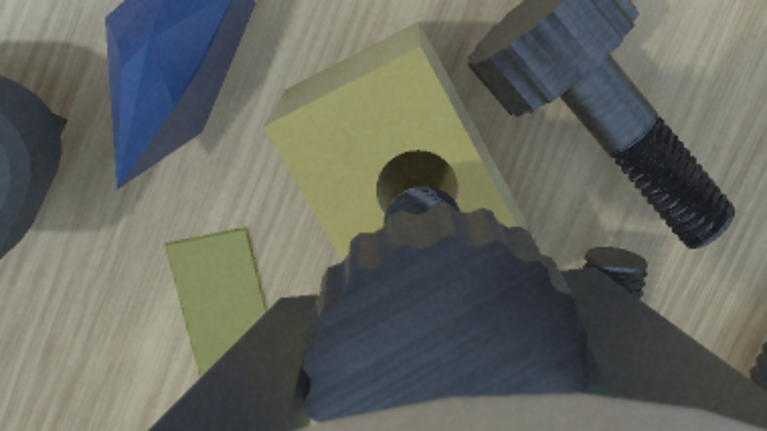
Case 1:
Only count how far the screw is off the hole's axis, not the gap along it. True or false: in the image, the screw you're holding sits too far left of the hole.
False
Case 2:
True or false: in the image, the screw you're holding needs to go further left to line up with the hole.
True
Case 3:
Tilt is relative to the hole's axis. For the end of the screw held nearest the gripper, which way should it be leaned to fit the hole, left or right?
left
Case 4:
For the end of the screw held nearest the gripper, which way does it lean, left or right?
right
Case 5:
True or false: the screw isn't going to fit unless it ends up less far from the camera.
True
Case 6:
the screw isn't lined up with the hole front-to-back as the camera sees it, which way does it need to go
forward, toward the camera
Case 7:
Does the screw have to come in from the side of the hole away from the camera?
Yes
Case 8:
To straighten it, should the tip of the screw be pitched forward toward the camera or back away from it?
The tip should be pitched forward toward the camera.
